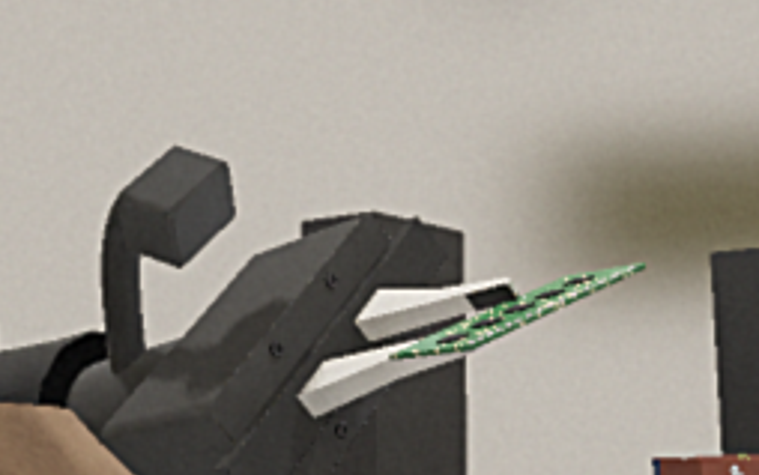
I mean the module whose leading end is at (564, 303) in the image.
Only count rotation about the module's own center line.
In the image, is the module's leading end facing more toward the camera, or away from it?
Toward
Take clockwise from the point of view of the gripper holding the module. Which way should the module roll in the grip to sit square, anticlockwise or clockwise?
Clockwise
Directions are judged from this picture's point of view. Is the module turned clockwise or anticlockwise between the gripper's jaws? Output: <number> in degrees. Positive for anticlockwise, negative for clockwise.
-24
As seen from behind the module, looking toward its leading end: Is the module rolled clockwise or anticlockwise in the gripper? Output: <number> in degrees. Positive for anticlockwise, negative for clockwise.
+24
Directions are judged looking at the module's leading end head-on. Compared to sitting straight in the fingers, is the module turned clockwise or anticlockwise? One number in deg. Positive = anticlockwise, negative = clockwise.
-24
